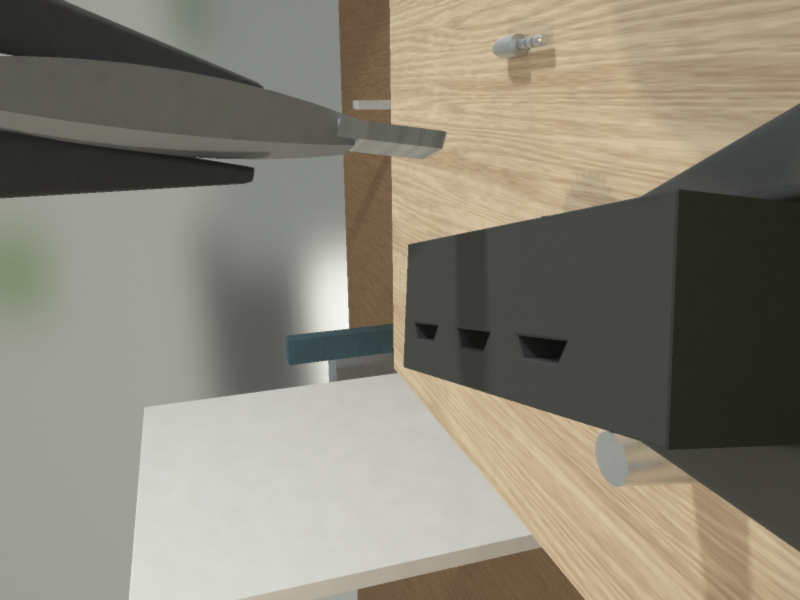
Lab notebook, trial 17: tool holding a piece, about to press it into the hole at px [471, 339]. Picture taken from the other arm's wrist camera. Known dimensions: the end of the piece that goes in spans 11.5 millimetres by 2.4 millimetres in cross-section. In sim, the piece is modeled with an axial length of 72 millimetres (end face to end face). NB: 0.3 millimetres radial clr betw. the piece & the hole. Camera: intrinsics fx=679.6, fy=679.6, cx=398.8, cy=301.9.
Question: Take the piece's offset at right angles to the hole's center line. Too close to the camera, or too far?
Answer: Too far.

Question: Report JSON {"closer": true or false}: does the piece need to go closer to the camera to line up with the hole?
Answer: {"closer": true}

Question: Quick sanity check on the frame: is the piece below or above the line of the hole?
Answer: Above
